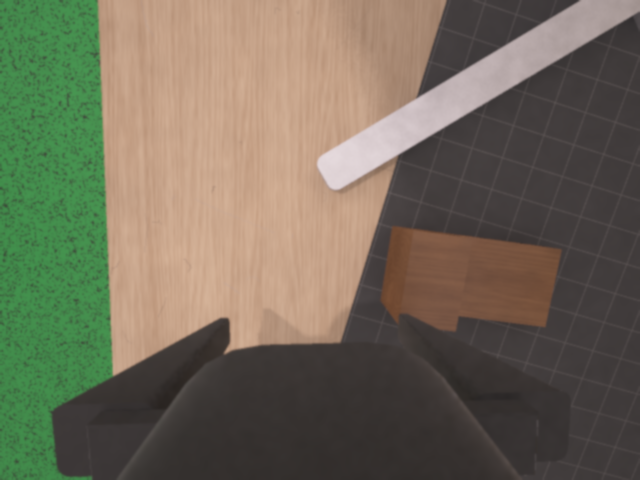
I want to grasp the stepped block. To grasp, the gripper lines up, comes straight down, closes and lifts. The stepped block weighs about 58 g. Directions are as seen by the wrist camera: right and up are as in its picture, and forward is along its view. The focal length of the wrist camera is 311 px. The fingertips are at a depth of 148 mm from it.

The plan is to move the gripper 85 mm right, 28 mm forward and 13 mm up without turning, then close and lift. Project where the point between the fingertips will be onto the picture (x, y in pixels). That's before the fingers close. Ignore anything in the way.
(465, 290)

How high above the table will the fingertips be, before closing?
20 mm

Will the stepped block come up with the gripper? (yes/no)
no
